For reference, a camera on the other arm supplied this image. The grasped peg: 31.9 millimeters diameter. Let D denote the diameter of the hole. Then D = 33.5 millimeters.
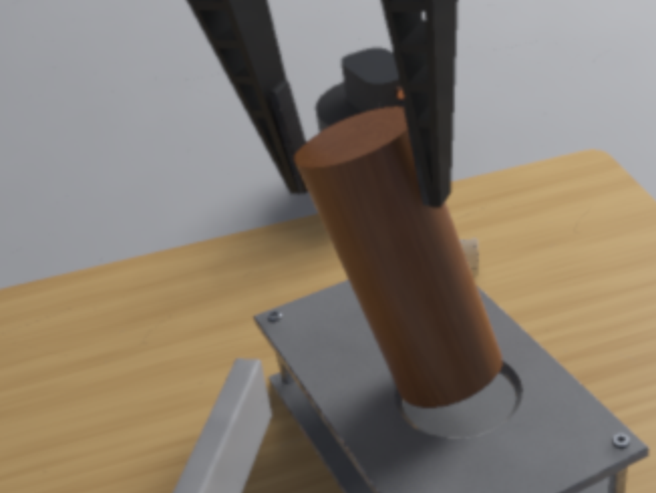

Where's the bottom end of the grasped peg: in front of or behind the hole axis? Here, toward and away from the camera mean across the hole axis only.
behind
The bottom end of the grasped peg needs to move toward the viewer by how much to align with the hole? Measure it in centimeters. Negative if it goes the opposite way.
0.34
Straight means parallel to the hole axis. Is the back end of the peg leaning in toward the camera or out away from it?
away
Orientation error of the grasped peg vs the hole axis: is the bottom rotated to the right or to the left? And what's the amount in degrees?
right, 15°
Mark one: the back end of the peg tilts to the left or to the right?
left
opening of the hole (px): [458, 391]
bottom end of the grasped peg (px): [450, 372]
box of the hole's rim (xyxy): [402, 354, 515, 433]
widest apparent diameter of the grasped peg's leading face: 109 px
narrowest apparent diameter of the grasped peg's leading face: 59 px
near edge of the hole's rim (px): [461, 432]
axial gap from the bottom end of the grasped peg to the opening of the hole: 0.47 cm
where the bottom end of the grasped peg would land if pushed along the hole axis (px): [451, 384]
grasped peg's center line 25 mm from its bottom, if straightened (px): [444, 305]
